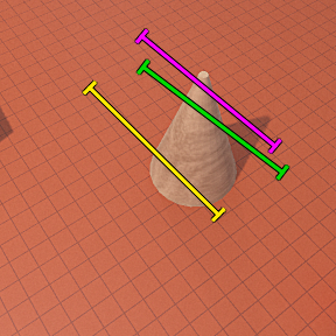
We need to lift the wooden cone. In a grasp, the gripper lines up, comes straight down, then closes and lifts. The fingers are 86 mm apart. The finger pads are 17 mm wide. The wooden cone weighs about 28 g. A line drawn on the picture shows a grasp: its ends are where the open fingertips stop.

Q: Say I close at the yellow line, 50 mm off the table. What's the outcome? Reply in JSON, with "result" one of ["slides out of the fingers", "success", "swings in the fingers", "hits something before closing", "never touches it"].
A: {"result": "never touches it"}
